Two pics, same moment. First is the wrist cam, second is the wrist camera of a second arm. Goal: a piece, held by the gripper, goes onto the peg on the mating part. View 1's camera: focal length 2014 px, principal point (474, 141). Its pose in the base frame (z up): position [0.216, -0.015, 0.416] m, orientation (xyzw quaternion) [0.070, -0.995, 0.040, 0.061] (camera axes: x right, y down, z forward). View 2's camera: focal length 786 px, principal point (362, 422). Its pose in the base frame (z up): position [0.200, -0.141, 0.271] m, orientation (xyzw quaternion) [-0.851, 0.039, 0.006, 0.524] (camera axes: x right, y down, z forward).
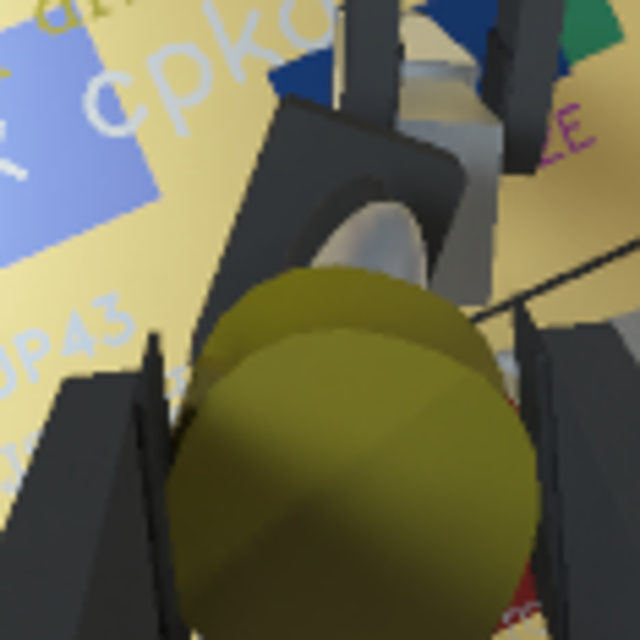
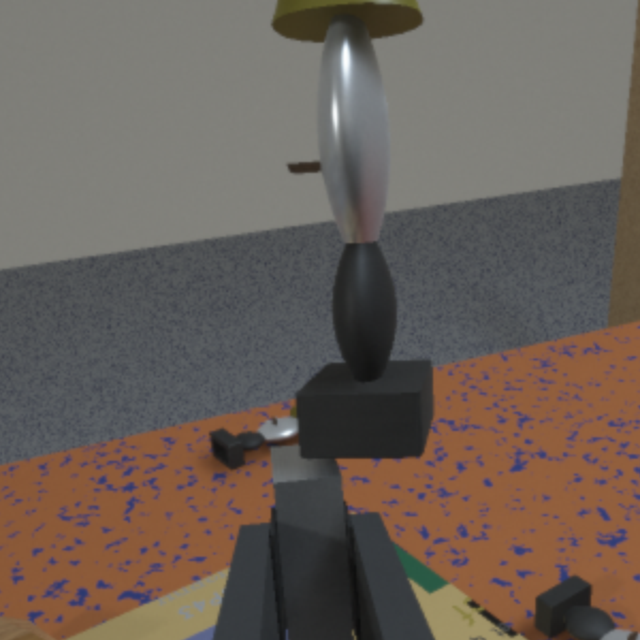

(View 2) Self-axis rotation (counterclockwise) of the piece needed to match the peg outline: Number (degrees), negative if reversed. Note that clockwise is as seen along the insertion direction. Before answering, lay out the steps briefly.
Across its leading end, its midline runs from (316, 435) to (429, 433)
Matched to the peg, that would run from (315, 440) to (428, 429)
So it's rolled about 17° clockwise
Answer: 17

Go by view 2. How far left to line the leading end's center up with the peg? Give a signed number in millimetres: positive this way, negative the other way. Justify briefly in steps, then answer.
Leading end at (372, 434), peg at (303, 460)
Gap along the axis ≈ 2.1 mm
Pushed straight on, it lands at (373, 446)
Its miss has a component of 70.4 px right
Scale that way ≈ 5.84 px/mm
Offset = 70.4 / 5.84 = 12.1 mm
Answer: 12.1

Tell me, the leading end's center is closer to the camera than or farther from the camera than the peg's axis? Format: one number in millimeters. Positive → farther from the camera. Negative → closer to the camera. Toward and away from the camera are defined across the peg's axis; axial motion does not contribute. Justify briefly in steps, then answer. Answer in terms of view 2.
Leading end at (372, 434), peg at (303, 460)
Gap along the axis ≈ 2.1 mm
Pushed straight on, it lands at (373, 446)
Its miss has a component of 9.1 px farther from the camera
Scale that way ≈ 1.75 px/mm
Offset = 9.1 / 1.75 = 5.2 mm
Answer: 5.2

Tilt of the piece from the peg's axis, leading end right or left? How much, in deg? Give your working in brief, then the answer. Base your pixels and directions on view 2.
Leading end at (372, 434)
50 mm back along its center line: (354, 130)
If it were straight, that would be at (353, 129)
The difference has a component of 1.1 px right
At about 6.34 px/mm, that's 1.1 / 6.34 = 0.2 mm
Its tail end leans asin(0.2 / 50) = 0° that way
Answer: 0 degrees

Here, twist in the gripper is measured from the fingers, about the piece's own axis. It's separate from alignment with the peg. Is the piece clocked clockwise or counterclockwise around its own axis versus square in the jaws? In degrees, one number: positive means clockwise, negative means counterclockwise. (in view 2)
26
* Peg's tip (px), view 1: (446, 213)
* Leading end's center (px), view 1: (325, 249)
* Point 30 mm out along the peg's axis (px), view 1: (473, 268)
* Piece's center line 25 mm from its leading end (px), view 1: (330, 303)
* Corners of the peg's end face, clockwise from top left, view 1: (401, 119), (503, 125), (490, 306), (388, 301)
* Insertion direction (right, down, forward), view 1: [-0.10, -0.13, 0.99]
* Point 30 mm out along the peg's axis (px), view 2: (288, 280)
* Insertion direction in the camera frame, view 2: [0.06, 0.96, 0.26]
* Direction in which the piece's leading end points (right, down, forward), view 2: [0.06, 0.97, 0.25]
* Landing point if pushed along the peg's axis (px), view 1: (324, 246)

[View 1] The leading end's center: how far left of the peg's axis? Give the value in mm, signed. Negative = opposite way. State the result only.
12.7
